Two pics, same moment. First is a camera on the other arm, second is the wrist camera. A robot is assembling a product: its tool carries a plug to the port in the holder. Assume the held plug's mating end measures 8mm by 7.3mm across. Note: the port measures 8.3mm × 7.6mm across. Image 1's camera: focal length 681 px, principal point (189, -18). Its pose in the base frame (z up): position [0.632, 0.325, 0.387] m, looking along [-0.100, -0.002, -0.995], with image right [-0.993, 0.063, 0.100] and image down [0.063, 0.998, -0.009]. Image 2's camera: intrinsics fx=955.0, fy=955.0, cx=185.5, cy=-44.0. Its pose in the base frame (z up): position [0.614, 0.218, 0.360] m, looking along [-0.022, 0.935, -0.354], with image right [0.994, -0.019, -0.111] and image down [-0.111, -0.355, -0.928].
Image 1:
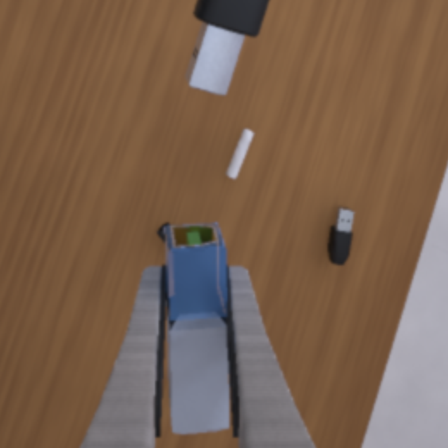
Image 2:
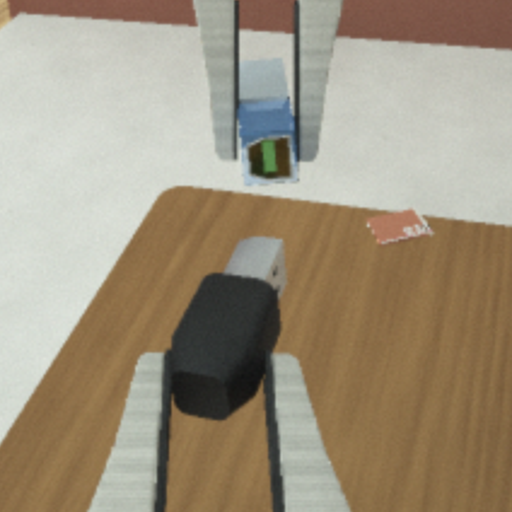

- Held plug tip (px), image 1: (204, 87)
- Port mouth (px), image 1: (194, 235)
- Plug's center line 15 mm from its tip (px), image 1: (229, 11)
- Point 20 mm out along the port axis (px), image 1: (192, 129)
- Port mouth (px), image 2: (269, 158)
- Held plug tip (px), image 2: (263, 257)
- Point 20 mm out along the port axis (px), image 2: (276, 218)
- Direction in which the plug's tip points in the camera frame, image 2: [0.34, -0.31, 0.89]
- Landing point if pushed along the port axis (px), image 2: (255, 171)
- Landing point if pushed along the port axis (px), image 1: (207, 229)
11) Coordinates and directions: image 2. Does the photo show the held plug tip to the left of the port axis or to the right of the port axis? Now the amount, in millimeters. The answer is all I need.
Left, 2.8 mm
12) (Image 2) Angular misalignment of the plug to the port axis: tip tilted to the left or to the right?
Right
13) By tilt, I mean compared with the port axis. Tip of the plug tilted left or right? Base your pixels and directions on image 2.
Right
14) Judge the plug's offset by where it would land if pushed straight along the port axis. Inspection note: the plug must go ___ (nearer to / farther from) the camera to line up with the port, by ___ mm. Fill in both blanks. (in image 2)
Nearer to, 2.3 mm
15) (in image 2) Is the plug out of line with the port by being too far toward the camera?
No
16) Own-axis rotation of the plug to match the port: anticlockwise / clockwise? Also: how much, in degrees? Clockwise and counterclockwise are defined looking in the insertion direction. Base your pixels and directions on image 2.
Clockwise, 1°
